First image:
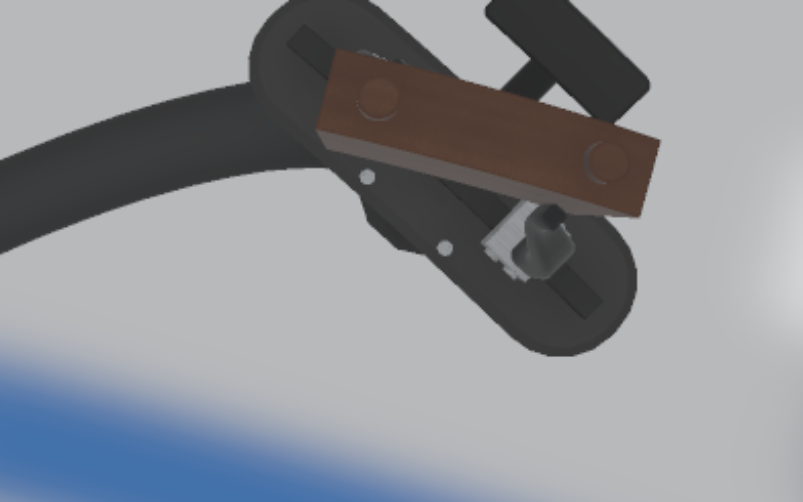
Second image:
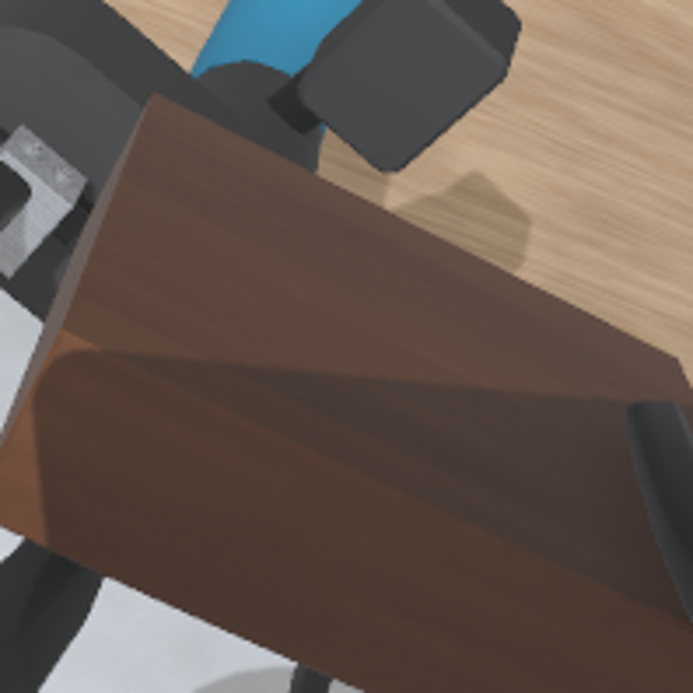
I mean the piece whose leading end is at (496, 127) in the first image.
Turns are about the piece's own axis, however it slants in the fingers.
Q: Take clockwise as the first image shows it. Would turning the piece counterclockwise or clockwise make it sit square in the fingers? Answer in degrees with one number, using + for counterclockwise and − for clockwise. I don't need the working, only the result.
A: -29
